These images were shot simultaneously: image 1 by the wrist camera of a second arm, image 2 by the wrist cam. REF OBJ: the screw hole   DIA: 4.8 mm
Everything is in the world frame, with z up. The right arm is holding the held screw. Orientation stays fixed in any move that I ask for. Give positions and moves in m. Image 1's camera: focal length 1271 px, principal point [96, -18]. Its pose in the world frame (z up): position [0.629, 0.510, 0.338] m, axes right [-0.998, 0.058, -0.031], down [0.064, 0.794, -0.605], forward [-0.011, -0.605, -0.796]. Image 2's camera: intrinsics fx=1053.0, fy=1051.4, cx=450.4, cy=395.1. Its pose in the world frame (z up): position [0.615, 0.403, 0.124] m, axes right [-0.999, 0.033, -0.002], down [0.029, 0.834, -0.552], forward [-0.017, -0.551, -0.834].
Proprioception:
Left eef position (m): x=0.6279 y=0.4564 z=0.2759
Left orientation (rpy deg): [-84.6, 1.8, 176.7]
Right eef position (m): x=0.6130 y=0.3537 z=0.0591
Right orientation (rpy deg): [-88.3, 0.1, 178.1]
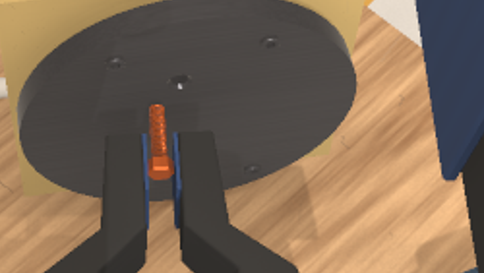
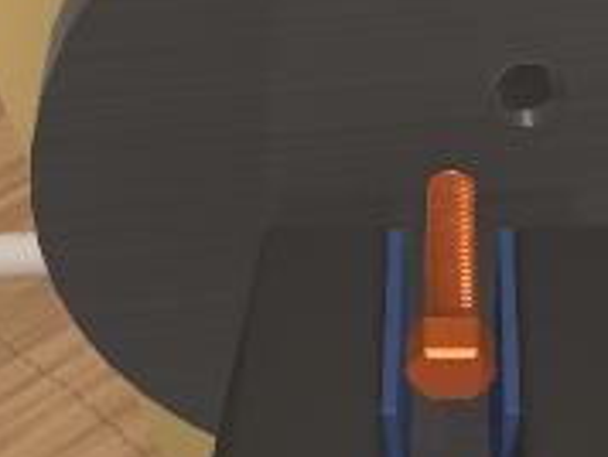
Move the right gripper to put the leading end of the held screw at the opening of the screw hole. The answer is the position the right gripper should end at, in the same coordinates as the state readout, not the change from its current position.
x=0.6070 y=0.3510 z=0.0661

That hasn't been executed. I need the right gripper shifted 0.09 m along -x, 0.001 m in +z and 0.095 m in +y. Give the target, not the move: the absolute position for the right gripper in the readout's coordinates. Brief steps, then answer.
Now at x=0.6130 y=0.3537 z=0.0591
Move by x=-0.0900 y=0.0950 z=0.0010
x: 0.6130 - 0.0900 = 0.5230
y: 0.3537 + 0.0950 = 0.4487
z: 0.0591 + 0.0010 = 0.0601
Final answer: x=0.5230 y=0.4487 z=0.0601
